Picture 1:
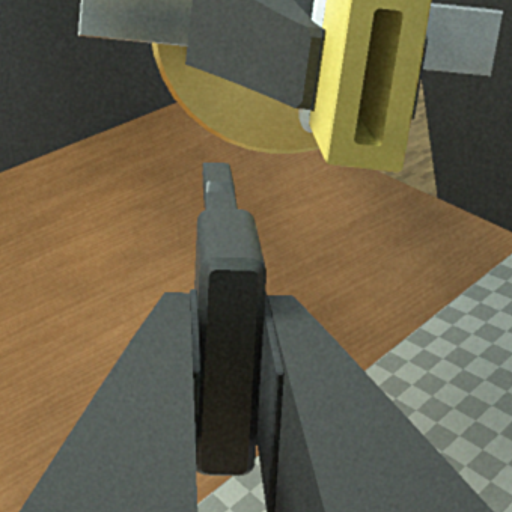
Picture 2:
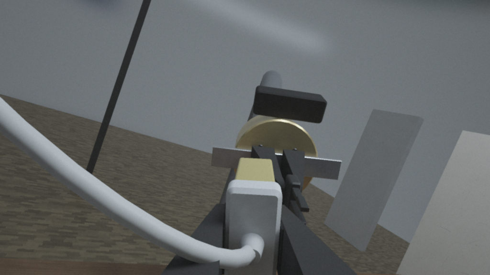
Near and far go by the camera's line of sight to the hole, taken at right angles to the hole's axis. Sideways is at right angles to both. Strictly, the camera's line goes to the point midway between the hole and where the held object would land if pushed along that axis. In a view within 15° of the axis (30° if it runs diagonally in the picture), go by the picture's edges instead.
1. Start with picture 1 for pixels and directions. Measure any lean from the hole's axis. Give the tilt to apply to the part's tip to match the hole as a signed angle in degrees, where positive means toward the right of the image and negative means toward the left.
+2°
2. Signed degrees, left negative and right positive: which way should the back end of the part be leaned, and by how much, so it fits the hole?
-2°
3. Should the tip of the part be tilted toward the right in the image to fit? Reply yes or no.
yes
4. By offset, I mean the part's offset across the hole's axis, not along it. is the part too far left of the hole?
yes
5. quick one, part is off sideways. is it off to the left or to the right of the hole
to the left
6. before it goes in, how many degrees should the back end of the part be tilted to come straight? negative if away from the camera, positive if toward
+3°
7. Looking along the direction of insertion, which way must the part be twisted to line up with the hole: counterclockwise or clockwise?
clockwise
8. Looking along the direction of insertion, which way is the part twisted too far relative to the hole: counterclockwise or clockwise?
counterclockwise
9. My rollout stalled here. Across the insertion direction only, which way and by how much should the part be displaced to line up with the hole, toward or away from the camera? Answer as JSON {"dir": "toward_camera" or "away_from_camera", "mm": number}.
{"dir": "toward_camera", "mm": 10}
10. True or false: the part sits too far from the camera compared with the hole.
True
